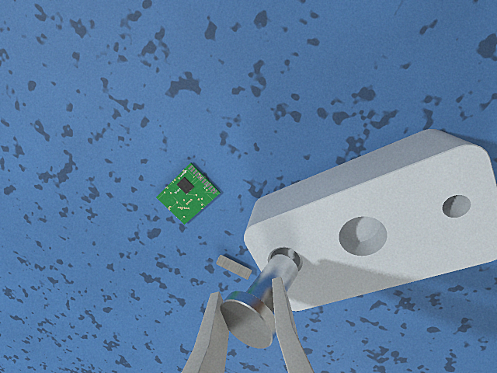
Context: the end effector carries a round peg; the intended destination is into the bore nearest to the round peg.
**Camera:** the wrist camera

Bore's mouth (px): (285, 261)
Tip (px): (284, 266)
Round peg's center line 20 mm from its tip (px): (267, 291)
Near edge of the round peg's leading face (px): (284, 255)
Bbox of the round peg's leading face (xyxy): [272, 254, 297, 277]
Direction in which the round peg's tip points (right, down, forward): [0.52, -0.42, 0.75]
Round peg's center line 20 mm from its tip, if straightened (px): (282, 292)
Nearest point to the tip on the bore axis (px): (284, 266)
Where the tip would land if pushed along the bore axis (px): (285, 261)
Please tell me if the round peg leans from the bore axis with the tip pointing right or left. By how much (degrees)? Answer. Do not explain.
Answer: 21.5° right
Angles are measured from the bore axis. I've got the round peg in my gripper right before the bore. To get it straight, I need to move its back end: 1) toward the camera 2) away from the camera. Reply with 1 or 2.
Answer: 1
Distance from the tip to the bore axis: 0 mm
